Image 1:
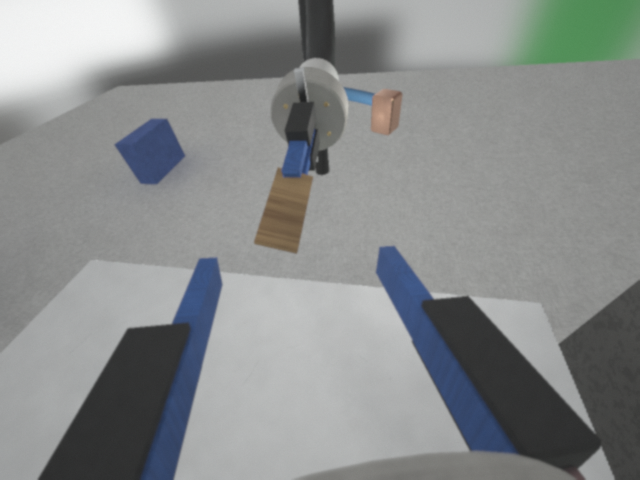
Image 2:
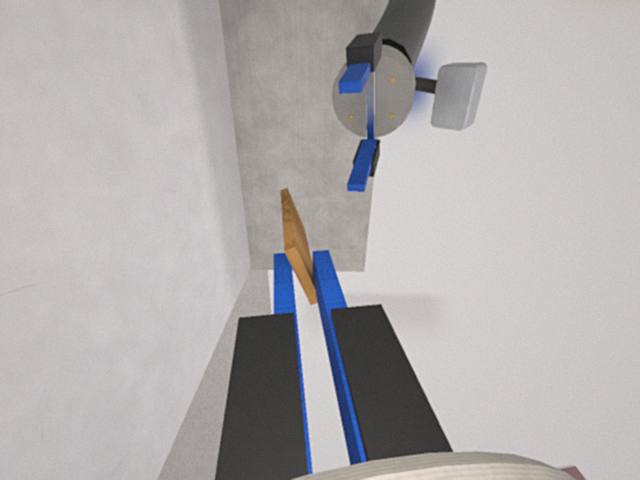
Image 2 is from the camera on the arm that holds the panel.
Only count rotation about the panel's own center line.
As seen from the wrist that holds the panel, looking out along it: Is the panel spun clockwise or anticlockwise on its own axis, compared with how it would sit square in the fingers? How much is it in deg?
20° anticlockwise
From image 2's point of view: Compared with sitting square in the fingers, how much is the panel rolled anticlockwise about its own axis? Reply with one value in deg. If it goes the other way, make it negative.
20
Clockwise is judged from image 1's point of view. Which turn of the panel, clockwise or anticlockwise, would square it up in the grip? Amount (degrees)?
20° anticlockwise
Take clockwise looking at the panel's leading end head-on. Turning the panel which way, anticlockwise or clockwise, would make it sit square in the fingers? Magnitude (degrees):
20° anticlockwise
